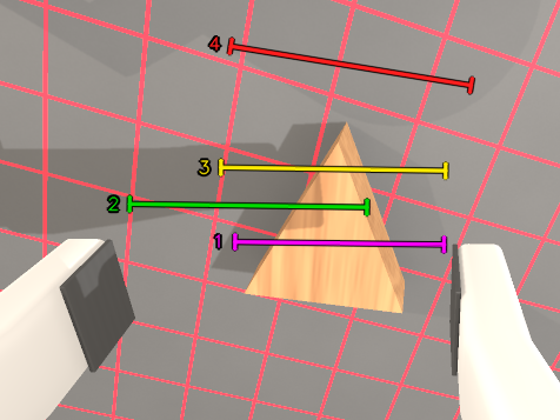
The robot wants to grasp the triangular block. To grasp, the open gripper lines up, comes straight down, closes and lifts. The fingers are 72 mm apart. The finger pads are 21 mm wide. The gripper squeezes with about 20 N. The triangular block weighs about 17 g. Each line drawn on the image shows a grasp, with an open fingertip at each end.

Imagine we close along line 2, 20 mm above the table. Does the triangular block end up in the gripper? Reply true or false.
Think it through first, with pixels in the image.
Open fingertips: (129, 203) and (367, 207)
Way in: clear.
Between the pads: nothing. They close 2 mm short of it.
Answer: false
